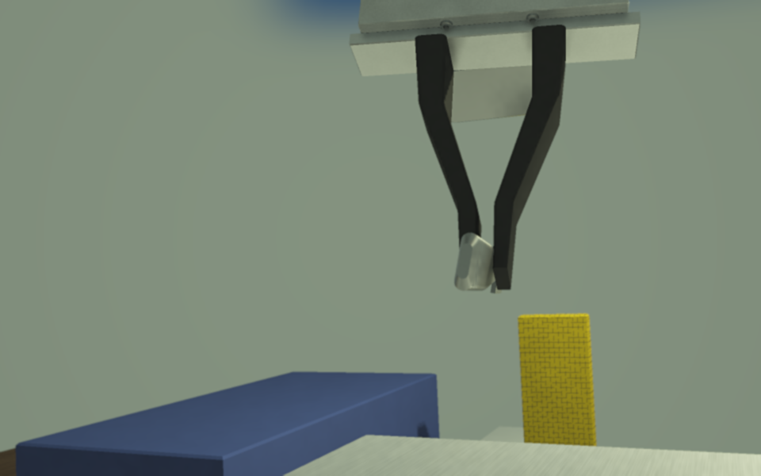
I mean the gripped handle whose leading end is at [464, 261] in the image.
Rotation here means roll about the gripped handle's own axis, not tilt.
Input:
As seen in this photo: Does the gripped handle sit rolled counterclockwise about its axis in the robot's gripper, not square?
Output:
No
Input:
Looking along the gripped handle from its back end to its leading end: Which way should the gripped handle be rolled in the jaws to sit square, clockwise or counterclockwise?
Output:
Clockwise
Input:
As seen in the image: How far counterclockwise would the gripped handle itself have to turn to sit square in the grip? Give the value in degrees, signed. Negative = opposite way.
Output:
10
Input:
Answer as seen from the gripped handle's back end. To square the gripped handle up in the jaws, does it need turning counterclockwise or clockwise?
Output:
Clockwise
